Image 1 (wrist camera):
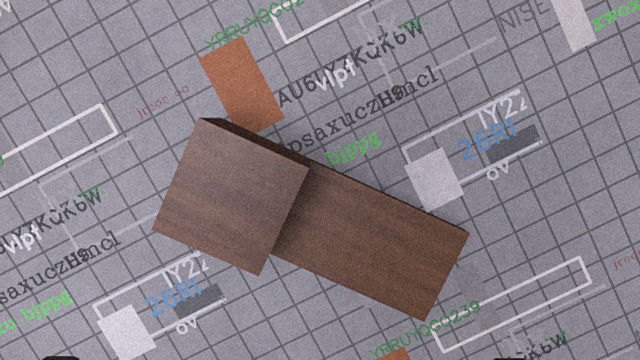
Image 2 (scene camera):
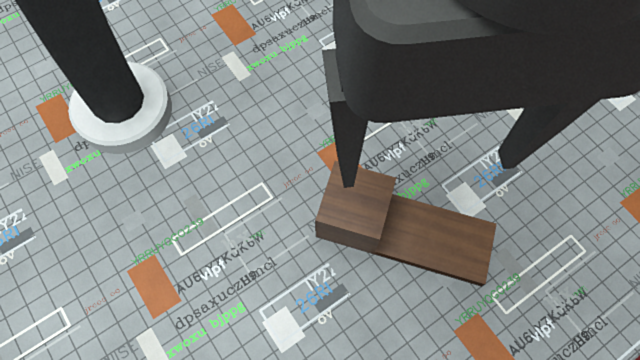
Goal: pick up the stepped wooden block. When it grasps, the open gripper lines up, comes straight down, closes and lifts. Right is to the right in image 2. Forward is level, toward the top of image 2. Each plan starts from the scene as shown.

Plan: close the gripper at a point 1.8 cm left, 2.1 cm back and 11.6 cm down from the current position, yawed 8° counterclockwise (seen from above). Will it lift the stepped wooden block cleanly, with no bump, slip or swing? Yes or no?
No

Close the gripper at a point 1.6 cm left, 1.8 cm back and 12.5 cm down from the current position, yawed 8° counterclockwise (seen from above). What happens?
It slips out as the fingers close.

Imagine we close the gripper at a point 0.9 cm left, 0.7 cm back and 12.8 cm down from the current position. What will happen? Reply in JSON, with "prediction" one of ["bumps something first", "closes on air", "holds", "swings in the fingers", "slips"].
{"prediction": "slips"}
